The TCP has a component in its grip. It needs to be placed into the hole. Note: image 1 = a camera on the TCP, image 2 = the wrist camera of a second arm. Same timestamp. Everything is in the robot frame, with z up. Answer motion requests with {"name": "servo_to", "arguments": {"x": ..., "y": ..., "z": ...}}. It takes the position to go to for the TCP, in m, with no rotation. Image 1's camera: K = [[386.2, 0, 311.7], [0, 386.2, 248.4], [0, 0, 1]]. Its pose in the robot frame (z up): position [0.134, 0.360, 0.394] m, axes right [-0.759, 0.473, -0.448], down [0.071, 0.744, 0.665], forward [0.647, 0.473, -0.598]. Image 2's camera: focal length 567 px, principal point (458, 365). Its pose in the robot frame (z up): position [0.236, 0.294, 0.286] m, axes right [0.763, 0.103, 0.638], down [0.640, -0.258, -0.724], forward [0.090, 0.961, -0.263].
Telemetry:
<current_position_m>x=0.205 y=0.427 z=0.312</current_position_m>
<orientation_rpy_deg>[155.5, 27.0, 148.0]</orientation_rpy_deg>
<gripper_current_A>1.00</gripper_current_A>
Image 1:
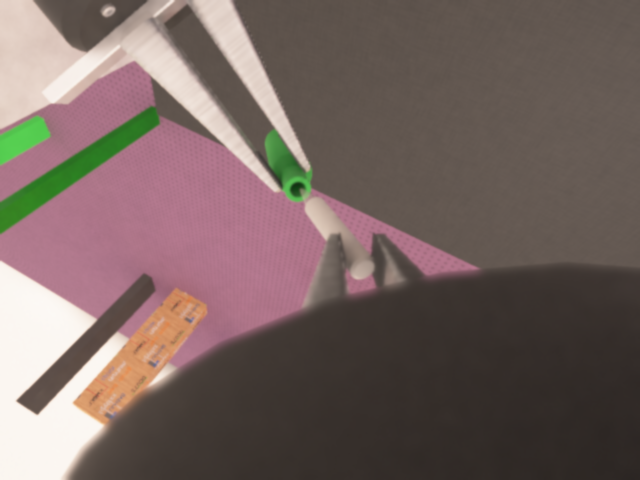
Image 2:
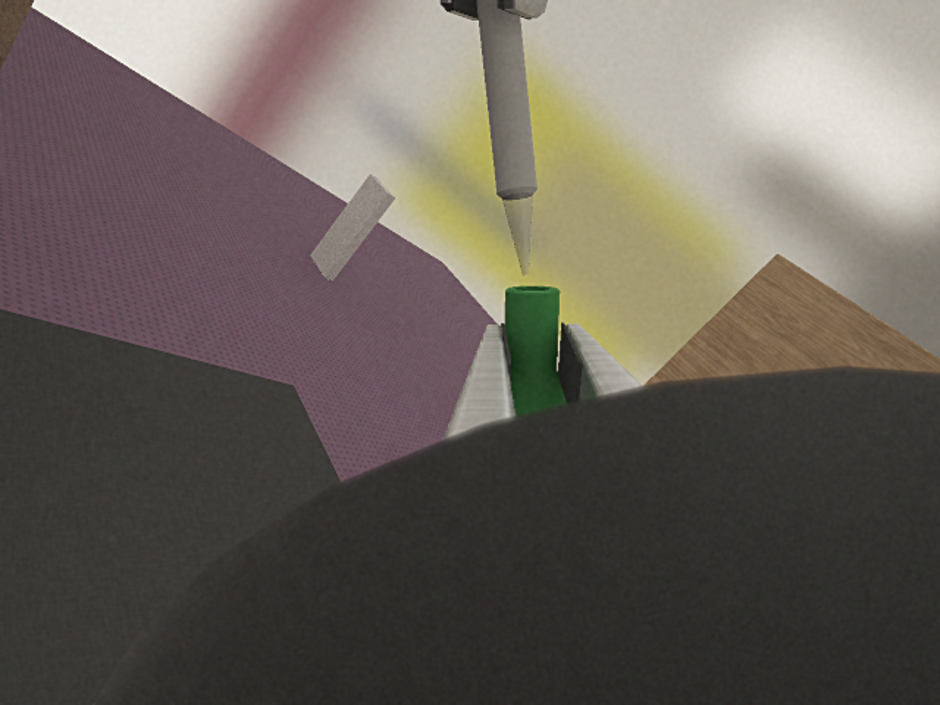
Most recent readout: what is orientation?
[155.5, 27.0, 148.0]
